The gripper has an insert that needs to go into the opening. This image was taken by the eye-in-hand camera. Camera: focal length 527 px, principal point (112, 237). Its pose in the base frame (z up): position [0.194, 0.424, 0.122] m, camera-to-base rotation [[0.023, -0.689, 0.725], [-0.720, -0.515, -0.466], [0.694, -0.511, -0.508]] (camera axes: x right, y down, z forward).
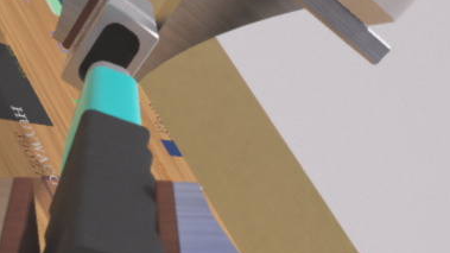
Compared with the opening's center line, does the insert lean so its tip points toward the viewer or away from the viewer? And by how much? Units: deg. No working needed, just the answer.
0°

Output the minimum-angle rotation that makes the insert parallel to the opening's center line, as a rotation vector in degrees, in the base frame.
[0, 0, 0]

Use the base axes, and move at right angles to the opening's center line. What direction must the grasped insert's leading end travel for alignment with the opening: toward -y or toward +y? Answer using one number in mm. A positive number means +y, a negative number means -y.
0.3

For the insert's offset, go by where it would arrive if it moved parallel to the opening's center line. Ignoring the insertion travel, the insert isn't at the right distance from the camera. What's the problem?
It's too far from the camera.

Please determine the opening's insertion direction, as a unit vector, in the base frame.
[0.99, -0.08, -0.10]

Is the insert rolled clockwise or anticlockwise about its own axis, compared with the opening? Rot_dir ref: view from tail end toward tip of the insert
anticlockwise

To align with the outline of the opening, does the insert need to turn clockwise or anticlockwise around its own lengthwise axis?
clockwise

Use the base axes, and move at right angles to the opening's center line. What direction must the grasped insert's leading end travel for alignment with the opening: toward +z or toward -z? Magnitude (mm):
2.1 mm +z

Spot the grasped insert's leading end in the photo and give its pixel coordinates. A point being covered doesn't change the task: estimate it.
(101, 100)

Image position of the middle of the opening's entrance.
(108, 58)

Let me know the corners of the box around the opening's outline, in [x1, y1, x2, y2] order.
[78, 23, 139, 92]

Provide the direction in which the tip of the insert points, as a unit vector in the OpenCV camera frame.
[0.00, -0.59, 0.81]

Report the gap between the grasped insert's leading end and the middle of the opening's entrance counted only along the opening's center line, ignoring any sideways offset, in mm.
22.9

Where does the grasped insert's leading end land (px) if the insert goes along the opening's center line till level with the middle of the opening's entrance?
(103, 65)

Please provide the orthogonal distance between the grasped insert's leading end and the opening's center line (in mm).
2.1
